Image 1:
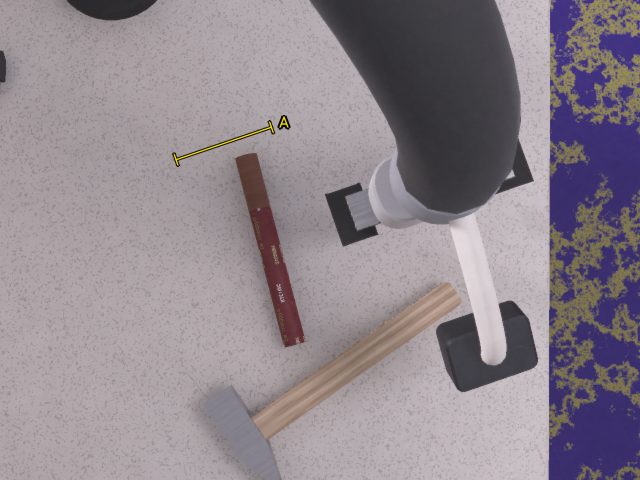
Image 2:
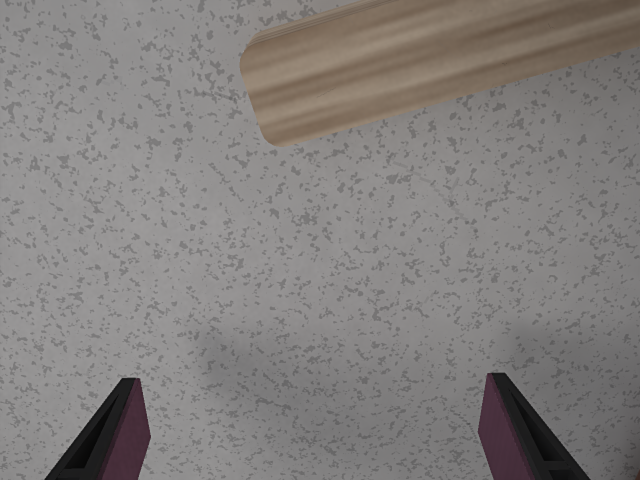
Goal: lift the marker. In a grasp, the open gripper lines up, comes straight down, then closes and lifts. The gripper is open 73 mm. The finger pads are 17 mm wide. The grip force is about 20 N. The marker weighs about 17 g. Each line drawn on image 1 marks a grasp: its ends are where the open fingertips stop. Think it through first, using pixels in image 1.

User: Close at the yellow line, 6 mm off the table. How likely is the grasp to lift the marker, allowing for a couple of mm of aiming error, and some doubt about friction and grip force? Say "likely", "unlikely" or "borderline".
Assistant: Open fingertips: (176, 159) and (271, 127)
Way in: clear.
Between the pads: nothing. They close 6 mm to the side of it.
Answer: unlikely
